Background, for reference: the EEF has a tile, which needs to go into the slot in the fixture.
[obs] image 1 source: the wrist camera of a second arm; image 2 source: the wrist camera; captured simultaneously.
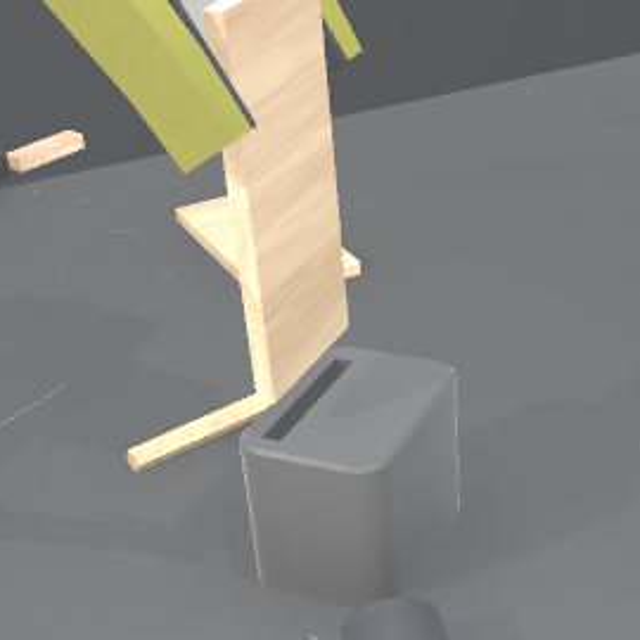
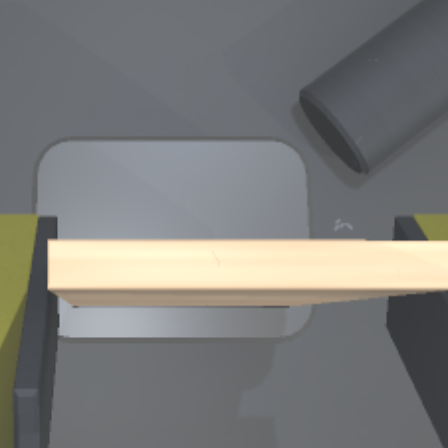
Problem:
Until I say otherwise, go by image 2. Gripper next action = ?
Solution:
It's lined up and straight, so push it straight in.
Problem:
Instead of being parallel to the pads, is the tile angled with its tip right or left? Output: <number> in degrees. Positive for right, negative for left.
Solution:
0
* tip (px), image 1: [304, 362]
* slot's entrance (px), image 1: [309, 398]
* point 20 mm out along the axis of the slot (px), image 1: [301, 328]
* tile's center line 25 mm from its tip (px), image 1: [294, 271]
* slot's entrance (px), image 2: [180, 293]
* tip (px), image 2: [185, 292]
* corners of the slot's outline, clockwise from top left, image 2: [72, 279], [288, 279], [289, 307], [72, 307]
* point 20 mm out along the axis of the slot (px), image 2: [188, 290]
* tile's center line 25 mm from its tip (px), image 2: [197, 287]
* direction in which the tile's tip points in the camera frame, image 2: [0.00, 0.27, 0.96]
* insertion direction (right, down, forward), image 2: [0.00, 0.27, 0.96]
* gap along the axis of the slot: 10 mm
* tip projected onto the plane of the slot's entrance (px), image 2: [181, 294]
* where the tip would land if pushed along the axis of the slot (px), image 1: [308, 398]
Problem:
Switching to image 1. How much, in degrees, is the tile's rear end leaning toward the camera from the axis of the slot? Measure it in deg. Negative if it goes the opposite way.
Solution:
0
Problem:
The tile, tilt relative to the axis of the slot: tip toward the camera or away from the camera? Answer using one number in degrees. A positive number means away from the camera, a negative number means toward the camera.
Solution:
0
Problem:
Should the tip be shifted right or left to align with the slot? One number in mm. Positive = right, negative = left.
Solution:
0
